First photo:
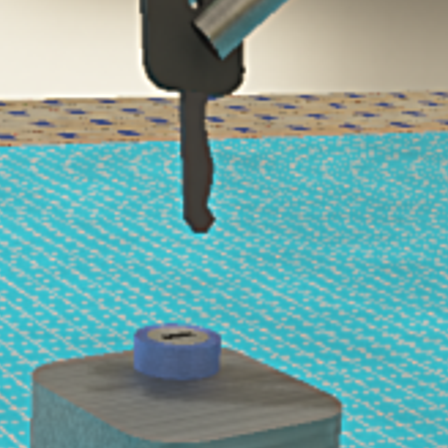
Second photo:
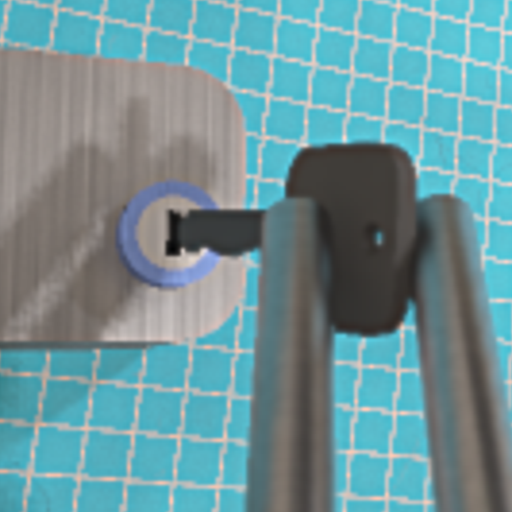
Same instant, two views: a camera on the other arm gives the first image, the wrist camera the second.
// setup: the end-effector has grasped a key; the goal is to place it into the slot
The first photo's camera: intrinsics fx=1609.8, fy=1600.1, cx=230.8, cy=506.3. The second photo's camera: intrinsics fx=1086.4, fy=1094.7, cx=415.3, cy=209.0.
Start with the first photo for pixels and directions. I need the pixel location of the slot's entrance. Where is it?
(178, 335)
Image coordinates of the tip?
(200, 233)
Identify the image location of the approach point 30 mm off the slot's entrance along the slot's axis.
(184, 198)
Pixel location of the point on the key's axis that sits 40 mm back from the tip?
(193, 42)
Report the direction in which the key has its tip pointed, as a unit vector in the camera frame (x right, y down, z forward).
[0.04, 1.00, 0.04]
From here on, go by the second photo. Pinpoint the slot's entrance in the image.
(174, 232)
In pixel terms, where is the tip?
(184, 232)
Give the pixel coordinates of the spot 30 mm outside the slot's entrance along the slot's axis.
(208, 208)
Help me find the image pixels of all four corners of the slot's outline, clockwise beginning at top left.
(167, 210), (182, 210), (181, 255), (166, 255)
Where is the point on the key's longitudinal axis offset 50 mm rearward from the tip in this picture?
(386, 239)
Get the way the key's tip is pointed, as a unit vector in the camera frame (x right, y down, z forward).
[-0.66, 0.00, 0.75]
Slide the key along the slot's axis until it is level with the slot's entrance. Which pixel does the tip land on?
(160, 248)
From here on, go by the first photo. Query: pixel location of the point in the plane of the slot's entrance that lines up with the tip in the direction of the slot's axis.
(195, 337)
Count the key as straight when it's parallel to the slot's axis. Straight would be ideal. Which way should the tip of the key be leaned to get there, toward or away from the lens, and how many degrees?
Away from the lens, 20°
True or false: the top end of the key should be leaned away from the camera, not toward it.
False
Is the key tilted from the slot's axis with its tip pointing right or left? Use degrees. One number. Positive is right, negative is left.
5
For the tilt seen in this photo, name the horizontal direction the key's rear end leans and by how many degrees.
Left, 5°
